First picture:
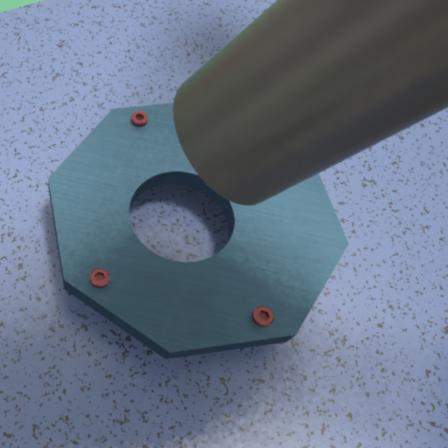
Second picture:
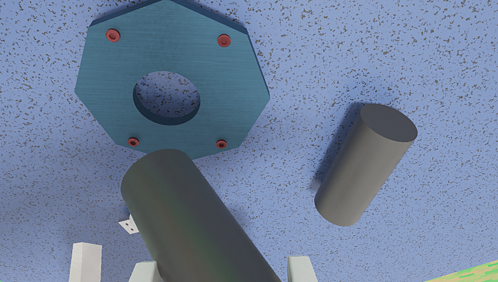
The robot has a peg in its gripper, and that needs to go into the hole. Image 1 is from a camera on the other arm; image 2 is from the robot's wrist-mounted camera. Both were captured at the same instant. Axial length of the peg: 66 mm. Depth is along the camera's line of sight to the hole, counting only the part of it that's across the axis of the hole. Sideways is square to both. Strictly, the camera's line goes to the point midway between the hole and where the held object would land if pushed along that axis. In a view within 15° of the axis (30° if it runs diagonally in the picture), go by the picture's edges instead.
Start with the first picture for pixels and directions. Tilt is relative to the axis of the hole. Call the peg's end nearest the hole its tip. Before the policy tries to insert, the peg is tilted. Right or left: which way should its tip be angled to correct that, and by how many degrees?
Right, 29 degrees
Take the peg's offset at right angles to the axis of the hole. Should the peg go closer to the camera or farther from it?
Farther
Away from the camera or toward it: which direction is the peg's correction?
Away from the camera.
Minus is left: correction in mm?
-3 mm
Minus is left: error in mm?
3 mm
